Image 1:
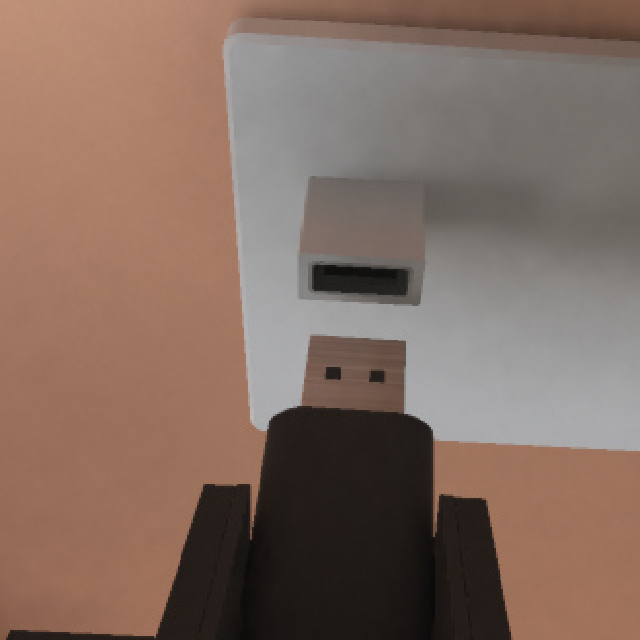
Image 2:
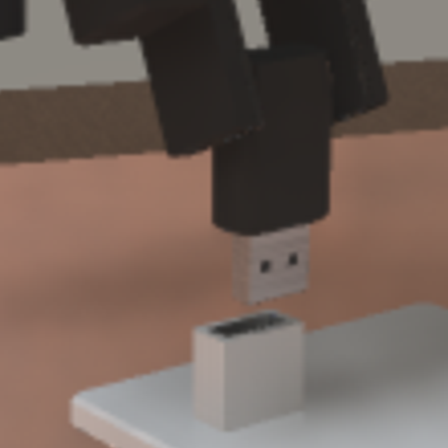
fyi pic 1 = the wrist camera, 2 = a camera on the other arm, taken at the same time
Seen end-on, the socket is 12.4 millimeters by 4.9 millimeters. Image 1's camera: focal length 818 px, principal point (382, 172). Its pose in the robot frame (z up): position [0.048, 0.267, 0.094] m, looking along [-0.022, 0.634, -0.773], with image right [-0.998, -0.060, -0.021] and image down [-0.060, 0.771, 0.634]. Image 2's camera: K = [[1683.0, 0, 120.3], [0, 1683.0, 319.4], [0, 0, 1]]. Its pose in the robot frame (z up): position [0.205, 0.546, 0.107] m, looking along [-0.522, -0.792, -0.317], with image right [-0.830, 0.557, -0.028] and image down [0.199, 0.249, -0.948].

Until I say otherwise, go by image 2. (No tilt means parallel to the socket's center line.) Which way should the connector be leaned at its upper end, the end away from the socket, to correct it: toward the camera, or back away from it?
Back away from it
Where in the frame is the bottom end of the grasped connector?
(269, 294)
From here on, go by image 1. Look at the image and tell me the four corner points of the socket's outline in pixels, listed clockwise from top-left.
(312, 264), (409, 269), (406, 295), (312, 290)
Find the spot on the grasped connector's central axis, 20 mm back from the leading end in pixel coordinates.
(346, 498)
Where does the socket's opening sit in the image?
(360, 280)
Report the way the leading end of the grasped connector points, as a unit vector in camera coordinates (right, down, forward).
[0.04, -0.66, 0.75]
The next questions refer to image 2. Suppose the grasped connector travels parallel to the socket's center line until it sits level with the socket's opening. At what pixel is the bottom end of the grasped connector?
(269, 333)
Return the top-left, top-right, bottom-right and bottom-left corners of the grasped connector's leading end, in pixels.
(230, 298), (290, 282), (309, 290), (248, 306)
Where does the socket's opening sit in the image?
(248, 325)
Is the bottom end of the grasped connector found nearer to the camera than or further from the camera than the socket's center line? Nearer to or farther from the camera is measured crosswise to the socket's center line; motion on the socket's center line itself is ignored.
nearer
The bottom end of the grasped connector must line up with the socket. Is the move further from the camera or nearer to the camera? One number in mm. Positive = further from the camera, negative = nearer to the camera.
4.1
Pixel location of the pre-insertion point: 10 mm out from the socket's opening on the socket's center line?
(247, 265)
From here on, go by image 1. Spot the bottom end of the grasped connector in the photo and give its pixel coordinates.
(357, 346)
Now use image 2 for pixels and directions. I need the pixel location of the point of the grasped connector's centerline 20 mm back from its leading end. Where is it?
(271, 169)
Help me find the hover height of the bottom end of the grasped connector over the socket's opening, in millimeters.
6.5
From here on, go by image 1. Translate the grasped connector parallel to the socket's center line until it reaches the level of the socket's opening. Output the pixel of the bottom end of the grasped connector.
(359, 307)
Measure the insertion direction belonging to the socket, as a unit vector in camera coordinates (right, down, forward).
[0.02, -0.63, 0.77]
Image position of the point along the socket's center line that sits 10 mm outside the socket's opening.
(356, 341)
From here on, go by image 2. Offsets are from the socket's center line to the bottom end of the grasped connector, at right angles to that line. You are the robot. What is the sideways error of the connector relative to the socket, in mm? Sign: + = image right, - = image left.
+3.4 mm
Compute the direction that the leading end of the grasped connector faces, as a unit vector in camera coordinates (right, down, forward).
[0.02, 0.93, 0.36]
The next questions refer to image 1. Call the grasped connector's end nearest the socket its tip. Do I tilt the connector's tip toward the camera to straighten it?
No.
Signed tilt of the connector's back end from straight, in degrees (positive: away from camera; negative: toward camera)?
+2°
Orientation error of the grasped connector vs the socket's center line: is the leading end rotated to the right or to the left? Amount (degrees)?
1° right
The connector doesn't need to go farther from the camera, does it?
No, it doesn't.
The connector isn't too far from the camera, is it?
Yes, it is.
